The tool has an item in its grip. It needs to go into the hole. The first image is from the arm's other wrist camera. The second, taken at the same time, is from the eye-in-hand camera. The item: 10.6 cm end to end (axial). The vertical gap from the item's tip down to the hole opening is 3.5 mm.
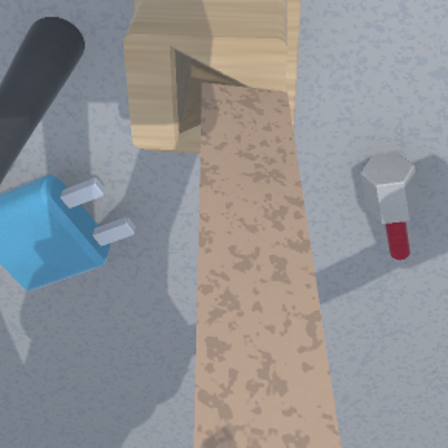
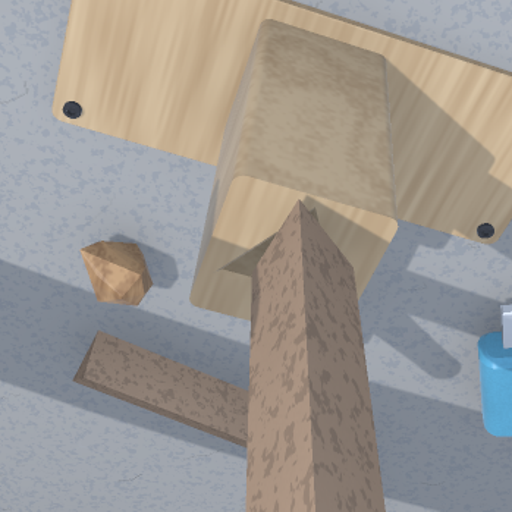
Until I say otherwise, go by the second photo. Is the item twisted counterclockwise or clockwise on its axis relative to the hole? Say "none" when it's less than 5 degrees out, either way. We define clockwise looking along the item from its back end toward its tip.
Counterclockwise
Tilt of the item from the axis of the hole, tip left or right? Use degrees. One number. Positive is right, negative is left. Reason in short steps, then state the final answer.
Tip at [301, 247]
50 mm back along its center line: [313, 470]
If it were straight, that would be at [285, 486]
The difference has a component of 26.0 px right
At about 7.06 px/mm, that's 26.0 / 7.06 = 3.7 mm
Its back end leans asin(3.7 / 50) = 4° that way, so its tip points left
Answer: -4
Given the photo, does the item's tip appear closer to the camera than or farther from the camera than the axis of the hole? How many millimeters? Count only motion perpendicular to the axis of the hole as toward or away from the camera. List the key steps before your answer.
The second photo: tip at [301, 247], hole at [289, 264]
The first photo: tip at [240, 106], hole at [205, 96]
Let g be the gap along the axis, d the offset away from the second photo's camera, and s the offset to the right in the second photo
s ≈ 2.2 mm
In the second photo it looks -3.5 mm out along the axis: 0.7 g + 0.72 d - 0.01 s = -3.5
In the first photo it looks 8.4 mm across the axis (right is positive): -0.91 d + 0.42 s = 8.4
Solving: g = 3.5 mm, d = -8.2 mm
Answer: Closer, 8.2 mm
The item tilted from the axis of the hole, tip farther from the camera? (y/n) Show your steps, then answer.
If it were straight, the item would be seen about 43° from end-on
It's seen about 39° from end-on
Its back end leans 43 - 39 = 4° closer to the camera, so its tip points farther from the camera
Answer: Yes
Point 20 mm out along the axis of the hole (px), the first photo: [196, 151]
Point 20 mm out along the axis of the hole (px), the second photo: [282, 342]
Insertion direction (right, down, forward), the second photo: [0.05, -0.60, 0.80]
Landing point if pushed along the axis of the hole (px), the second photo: [302, 234]
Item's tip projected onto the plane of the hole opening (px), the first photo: [241, 98]
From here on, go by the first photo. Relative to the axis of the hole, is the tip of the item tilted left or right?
Left
